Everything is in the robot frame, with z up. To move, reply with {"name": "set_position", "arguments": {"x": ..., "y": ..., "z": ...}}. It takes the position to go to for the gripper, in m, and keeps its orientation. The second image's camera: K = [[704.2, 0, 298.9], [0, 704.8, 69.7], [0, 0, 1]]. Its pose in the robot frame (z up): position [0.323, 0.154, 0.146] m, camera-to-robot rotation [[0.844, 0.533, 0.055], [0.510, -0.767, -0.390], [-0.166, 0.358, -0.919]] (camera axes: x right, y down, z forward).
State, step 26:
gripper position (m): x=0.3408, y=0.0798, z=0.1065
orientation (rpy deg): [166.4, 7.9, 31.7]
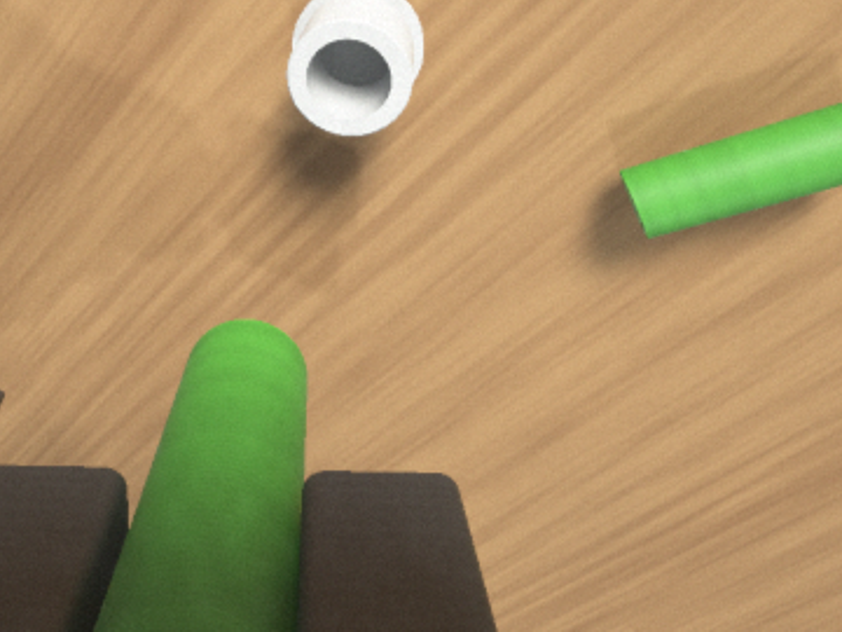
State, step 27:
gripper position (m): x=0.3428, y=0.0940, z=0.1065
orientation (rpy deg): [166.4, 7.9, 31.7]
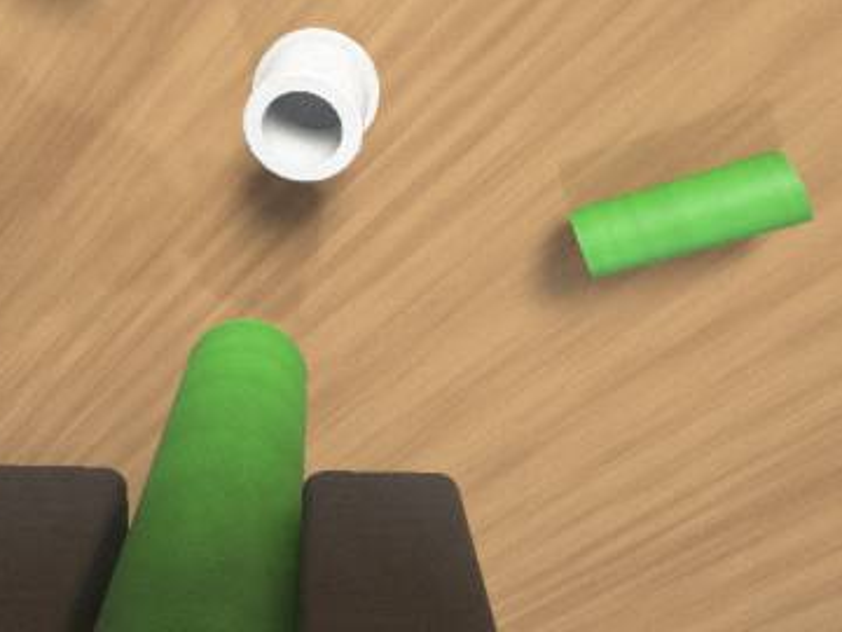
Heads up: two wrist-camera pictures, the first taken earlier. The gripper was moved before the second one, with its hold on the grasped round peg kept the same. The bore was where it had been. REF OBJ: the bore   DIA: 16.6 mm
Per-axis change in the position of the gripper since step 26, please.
x=0.0020, y=0.0142, z=0.0000

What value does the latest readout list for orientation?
[166.4, 7.9, 31.7]

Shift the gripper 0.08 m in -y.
{"name": "set_position", "arguments": {"x": 0.3428, "y": 0.0140, "z": 0.1065}}
